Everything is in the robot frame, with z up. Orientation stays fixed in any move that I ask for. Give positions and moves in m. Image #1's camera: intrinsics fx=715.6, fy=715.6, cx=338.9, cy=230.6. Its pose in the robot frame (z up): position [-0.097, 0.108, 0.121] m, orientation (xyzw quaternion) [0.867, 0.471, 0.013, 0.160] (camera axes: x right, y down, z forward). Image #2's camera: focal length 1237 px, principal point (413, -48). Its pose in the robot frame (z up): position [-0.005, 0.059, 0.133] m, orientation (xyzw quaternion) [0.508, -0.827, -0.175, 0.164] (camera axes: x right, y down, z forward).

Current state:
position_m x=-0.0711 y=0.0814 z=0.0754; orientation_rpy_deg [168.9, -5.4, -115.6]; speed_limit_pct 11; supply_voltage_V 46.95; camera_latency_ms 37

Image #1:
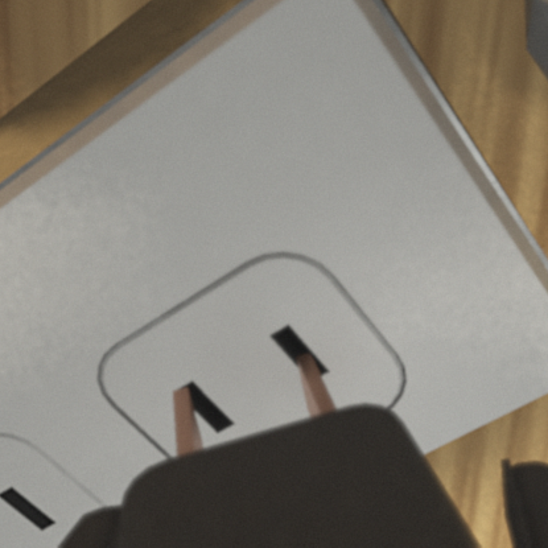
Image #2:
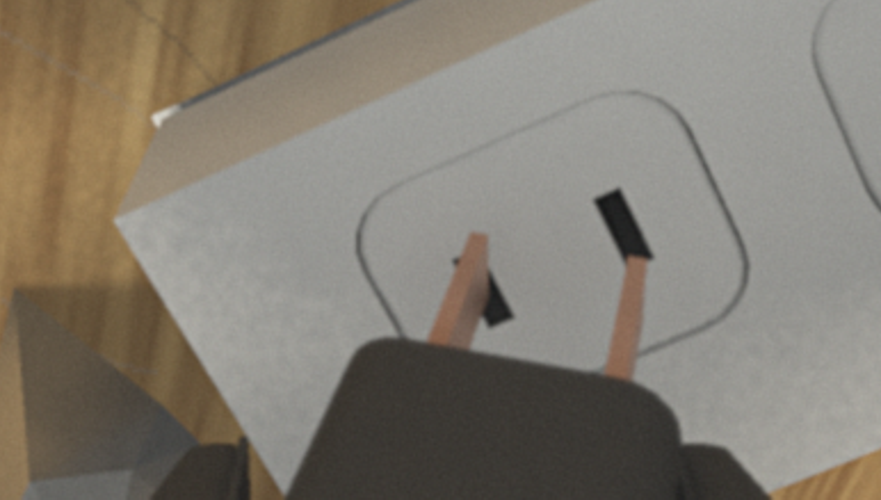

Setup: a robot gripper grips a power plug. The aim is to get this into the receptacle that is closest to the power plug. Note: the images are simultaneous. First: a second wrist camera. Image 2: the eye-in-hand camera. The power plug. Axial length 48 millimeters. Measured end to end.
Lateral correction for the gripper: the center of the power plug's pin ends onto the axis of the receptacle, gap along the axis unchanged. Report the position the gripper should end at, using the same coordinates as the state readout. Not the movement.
x=-0.0711 y=0.0814 z=0.0754
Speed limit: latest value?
11%
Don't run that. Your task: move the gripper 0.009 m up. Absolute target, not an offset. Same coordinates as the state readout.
x=-0.0711 y=0.0814 z=0.0844
